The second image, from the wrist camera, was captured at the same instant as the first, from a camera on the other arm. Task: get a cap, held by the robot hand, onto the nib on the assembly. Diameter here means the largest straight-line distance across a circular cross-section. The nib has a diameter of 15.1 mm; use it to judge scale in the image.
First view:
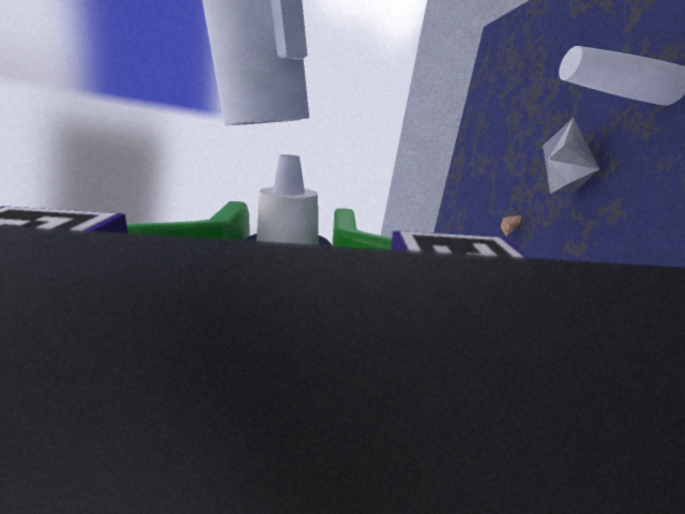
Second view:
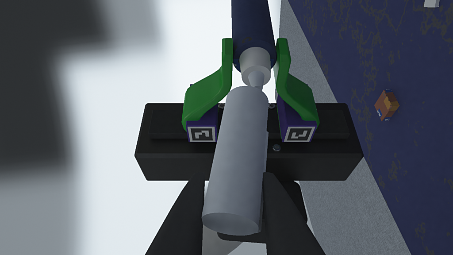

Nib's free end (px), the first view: [289, 155]
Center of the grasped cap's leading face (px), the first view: [267, 122]
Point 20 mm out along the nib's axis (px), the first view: [291, 56]
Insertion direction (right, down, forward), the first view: [-0.07, 0.93, 0.35]
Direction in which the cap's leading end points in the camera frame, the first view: [0.08, 0.94, 0.34]
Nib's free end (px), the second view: [257, 89]
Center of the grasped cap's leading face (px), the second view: [247, 101]
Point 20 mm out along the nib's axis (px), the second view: [260, 124]
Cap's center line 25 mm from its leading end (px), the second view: [240, 148]
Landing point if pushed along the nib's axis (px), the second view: [246, 89]
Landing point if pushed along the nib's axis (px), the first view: [267, 154]
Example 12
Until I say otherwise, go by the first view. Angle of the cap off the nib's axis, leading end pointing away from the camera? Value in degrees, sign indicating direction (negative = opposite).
-2.0
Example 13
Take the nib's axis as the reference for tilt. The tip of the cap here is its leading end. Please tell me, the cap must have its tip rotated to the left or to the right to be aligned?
To the left.
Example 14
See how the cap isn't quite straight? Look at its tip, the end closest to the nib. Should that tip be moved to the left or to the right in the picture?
Left
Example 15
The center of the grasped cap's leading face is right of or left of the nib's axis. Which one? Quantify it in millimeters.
4.8 mm left
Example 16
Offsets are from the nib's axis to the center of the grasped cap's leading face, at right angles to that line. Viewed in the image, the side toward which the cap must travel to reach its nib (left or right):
Right
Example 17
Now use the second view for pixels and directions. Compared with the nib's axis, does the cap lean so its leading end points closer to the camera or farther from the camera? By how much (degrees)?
1.9 deg farther
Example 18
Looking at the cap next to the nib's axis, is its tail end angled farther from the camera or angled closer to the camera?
Closer
